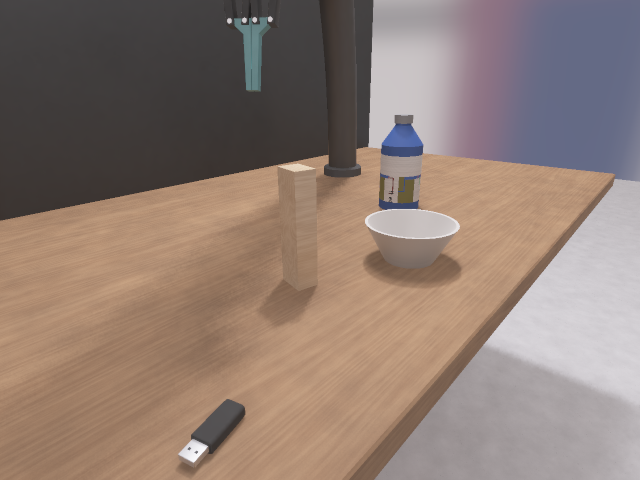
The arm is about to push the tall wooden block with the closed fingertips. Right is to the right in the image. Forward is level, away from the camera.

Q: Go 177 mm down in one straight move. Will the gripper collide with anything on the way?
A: No
